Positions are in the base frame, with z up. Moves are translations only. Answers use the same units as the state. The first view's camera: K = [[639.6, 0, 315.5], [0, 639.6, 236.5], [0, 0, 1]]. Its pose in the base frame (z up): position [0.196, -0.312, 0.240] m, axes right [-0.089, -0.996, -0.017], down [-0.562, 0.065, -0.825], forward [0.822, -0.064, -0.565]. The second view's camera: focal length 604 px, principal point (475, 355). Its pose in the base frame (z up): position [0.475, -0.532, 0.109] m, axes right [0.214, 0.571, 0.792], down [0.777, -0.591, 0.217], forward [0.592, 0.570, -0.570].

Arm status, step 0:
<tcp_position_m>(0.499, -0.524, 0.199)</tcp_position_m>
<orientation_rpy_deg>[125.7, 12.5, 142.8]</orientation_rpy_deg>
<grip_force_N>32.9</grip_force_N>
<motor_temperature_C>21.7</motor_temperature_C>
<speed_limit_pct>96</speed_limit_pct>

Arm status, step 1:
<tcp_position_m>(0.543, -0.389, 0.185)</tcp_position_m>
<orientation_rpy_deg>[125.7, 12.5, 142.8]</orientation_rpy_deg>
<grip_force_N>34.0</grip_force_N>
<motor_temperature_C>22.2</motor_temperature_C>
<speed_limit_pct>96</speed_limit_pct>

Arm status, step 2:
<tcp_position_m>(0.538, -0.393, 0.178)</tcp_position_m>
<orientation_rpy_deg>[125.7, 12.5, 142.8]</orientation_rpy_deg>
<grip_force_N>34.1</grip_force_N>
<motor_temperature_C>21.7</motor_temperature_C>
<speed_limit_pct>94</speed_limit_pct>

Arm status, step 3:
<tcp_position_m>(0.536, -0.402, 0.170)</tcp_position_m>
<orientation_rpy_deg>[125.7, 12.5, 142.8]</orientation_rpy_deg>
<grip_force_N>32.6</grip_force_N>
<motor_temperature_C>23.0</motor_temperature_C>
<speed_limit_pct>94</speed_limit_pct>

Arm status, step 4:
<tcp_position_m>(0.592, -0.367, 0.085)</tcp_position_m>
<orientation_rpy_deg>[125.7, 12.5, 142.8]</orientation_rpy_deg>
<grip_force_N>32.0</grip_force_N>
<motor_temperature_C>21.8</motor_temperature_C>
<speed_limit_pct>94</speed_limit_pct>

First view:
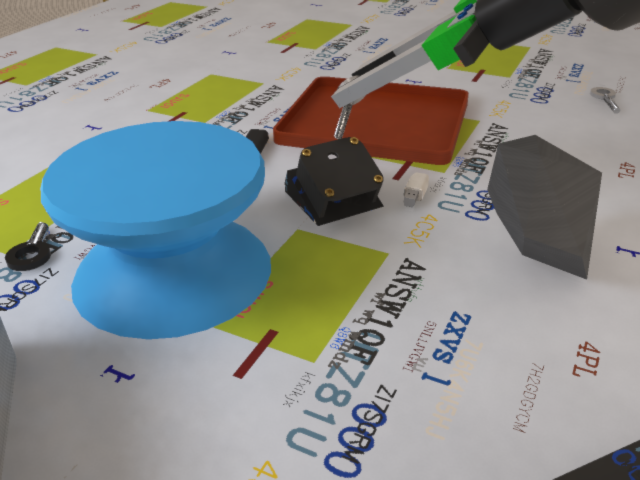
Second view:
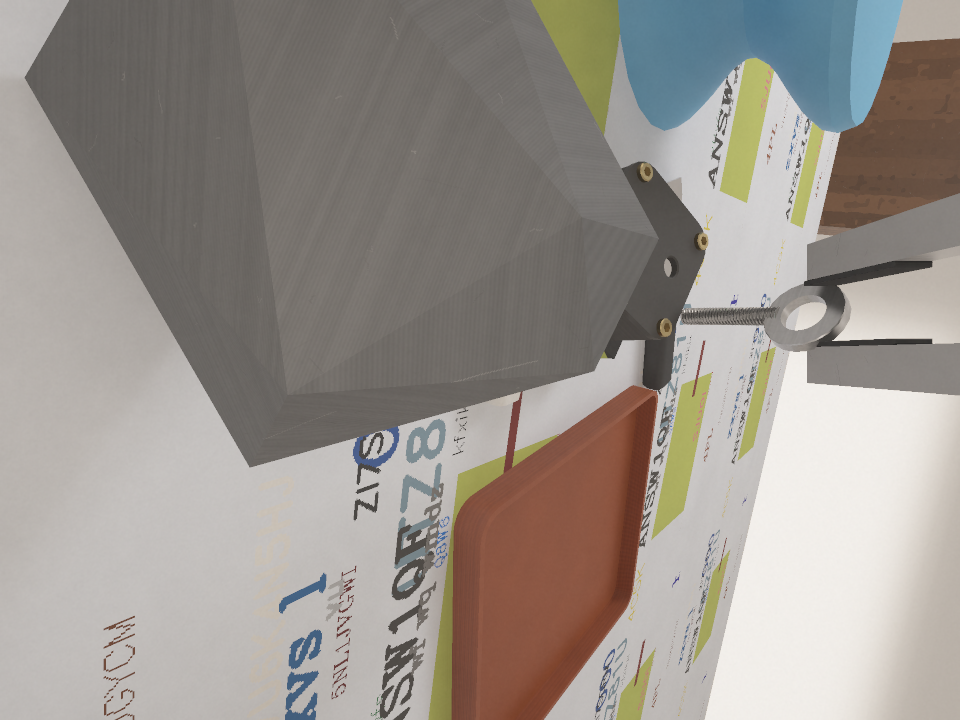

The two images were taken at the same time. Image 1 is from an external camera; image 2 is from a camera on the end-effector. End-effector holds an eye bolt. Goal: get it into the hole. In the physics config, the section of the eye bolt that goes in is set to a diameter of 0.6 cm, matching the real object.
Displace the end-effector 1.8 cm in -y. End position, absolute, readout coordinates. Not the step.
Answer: (0.592, -0.385, 0.085)
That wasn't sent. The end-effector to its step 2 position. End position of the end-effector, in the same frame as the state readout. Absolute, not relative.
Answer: (0.538, -0.393, 0.178)
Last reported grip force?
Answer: 32.0 N
